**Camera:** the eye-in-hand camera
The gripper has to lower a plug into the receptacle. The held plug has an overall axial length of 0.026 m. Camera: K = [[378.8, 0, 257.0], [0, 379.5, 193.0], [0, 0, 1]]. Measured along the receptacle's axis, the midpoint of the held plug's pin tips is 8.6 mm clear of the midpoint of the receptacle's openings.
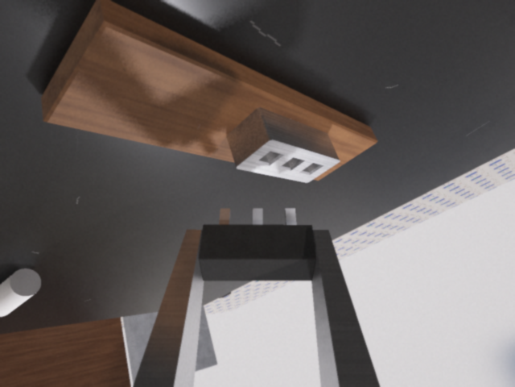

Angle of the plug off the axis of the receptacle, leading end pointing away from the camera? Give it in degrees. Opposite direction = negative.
24

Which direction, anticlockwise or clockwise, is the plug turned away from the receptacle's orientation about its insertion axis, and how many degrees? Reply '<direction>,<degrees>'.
anticlockwise,42

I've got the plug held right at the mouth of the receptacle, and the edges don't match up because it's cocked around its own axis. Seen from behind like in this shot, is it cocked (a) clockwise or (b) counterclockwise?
b

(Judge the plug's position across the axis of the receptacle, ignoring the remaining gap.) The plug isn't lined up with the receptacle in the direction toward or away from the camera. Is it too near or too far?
Too far

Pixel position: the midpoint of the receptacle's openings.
[292, 164]

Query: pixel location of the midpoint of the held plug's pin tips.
[257, 211]

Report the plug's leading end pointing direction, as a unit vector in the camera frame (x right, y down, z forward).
[0.00, -0.71, 0.70]

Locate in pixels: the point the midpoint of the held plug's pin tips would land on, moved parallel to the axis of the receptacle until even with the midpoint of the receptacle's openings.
[251, 191]
